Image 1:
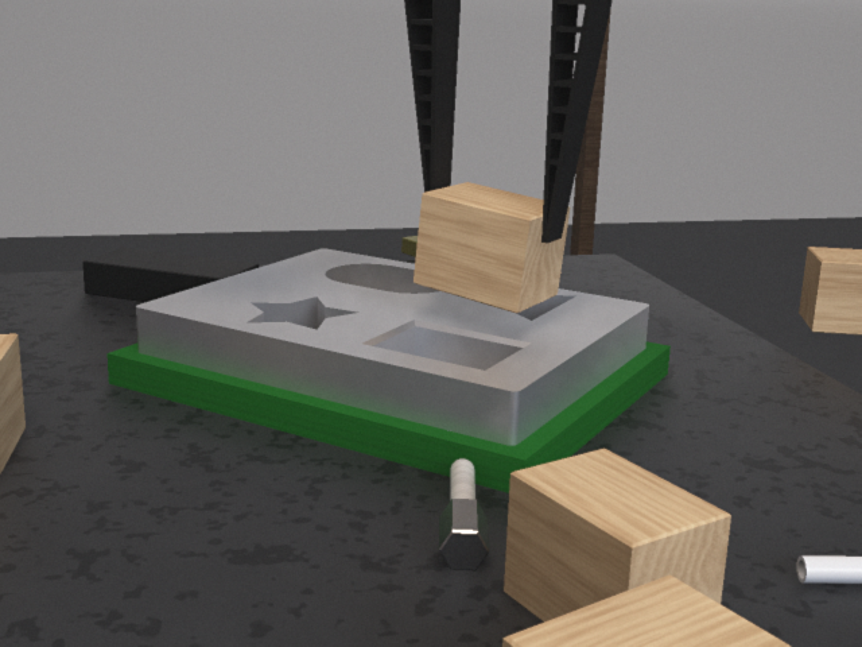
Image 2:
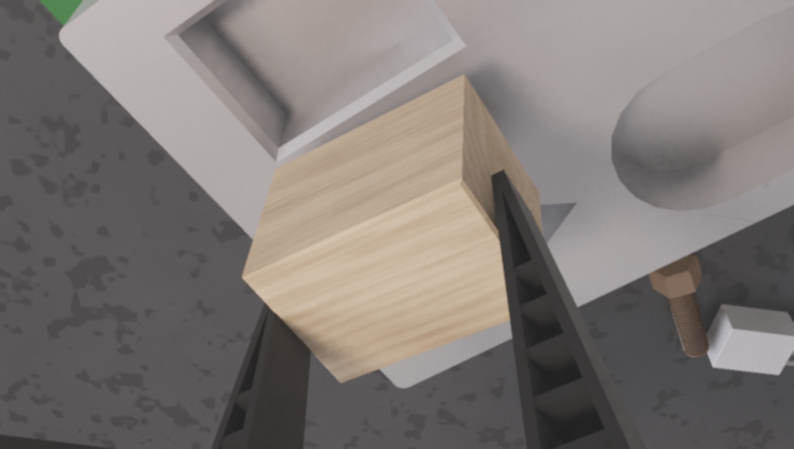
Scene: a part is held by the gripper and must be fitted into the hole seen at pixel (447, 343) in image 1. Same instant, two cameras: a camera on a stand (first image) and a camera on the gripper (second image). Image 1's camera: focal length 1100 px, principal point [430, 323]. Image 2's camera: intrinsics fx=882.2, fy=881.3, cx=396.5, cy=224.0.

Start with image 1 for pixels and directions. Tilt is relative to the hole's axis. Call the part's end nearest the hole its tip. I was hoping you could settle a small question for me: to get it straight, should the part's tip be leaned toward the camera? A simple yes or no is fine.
Yes
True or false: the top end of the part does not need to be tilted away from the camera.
False
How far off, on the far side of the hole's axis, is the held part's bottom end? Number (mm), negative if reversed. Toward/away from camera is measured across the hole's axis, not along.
29.4
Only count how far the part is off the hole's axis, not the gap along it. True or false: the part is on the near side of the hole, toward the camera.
False
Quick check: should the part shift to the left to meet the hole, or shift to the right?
It should shift to the left.
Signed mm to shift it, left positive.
13.8 mm
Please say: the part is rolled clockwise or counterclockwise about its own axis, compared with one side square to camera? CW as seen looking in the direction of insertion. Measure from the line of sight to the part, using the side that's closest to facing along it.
Clockwise
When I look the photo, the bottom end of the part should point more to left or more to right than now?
right
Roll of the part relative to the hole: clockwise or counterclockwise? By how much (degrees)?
Clockwise, 2.6 degrees
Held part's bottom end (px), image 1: [485, 289]
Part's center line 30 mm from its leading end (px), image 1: [494, 215]
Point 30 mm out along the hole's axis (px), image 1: [449, 264]
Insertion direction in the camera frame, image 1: [-0.03, 0.96, 0.29]
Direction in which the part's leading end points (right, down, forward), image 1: [-0.10, 0.94, 0.33]
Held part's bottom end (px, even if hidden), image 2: [407, 178]
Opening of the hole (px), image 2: [315, 41]
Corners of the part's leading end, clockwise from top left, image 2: [280, 167], [463, 76], [534, 189], [360, 264]
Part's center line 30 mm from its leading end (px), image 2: [397, 270]
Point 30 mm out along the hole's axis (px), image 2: [302, 110]
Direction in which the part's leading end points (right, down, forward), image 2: [0.07, -0.62, 0.78]
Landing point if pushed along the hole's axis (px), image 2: [406, 146]
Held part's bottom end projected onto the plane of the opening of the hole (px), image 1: [484, 322]
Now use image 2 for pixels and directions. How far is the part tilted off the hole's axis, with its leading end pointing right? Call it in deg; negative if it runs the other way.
3.9
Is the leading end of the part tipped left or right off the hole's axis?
Right
